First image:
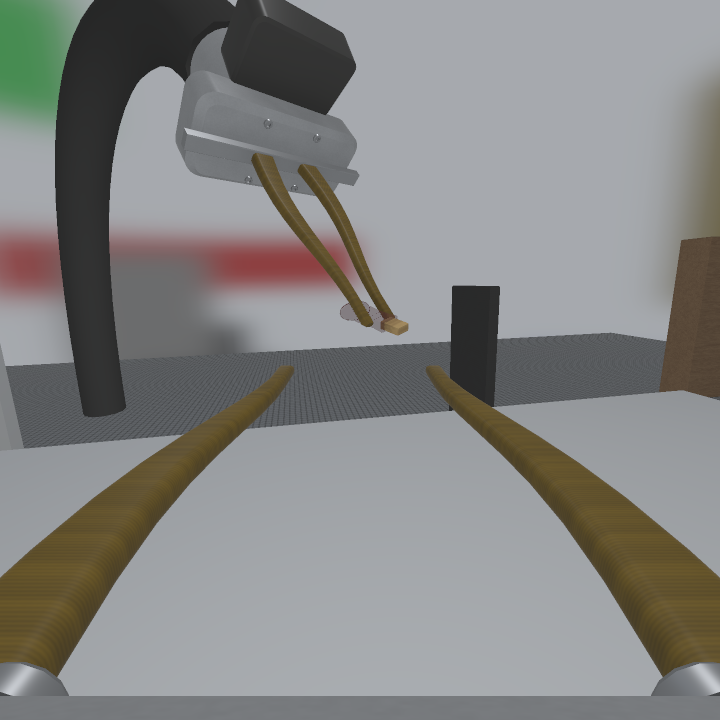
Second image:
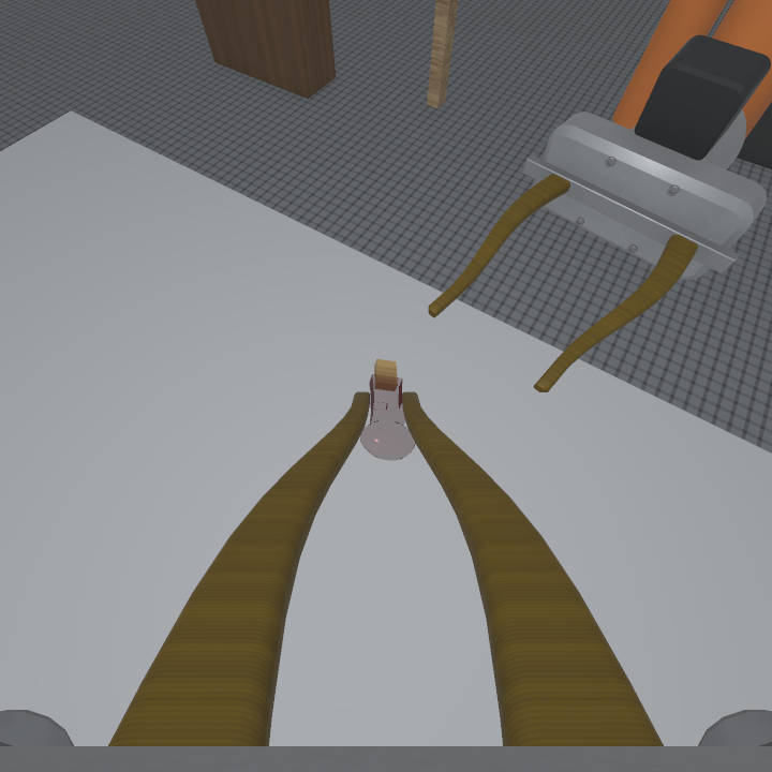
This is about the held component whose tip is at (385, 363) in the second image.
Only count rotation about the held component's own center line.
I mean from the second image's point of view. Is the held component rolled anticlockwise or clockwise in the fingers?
Clockwise
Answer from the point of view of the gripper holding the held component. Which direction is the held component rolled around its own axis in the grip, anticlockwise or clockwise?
Clockwise
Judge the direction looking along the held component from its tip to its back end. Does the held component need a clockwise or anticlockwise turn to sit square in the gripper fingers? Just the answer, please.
Clockwise
